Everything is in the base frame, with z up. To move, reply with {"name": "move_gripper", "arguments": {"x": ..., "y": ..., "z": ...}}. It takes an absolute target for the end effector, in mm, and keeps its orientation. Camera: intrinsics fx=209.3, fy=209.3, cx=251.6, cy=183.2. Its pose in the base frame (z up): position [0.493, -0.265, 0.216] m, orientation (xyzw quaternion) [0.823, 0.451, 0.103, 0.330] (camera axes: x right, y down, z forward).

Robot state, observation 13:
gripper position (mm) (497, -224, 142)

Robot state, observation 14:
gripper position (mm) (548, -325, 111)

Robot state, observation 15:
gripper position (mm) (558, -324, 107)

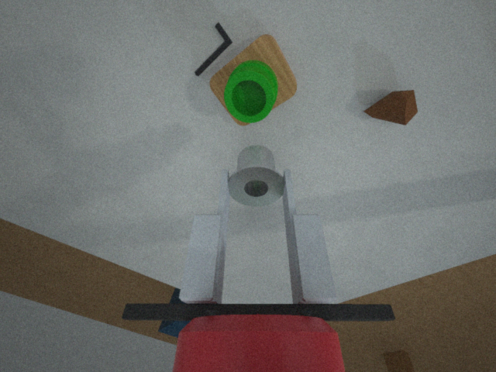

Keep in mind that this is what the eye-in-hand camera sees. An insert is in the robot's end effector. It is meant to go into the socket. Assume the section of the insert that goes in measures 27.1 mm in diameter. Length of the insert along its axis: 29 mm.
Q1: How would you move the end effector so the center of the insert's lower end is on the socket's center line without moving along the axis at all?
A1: {"name": "move_gripper", "arguments": {"x": 527, "y": -316, "z": 107}}
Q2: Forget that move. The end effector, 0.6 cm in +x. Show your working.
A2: Now at (558, -324, 107)
Move by (6, 0, 0)
x: 558 + 6 = 564
y: -324 + 0 = -324
z: 107 + 0 = 107
Answer: {"name": "move_gripper", "arguments": {"x": 564, "y": -324, "z": 107}}
